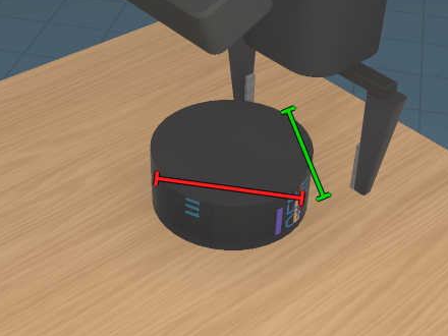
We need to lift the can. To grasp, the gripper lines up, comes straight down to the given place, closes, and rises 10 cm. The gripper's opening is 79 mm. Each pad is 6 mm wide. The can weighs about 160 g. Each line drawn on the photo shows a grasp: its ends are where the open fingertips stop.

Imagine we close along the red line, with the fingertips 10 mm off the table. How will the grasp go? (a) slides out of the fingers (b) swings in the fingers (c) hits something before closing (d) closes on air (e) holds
c
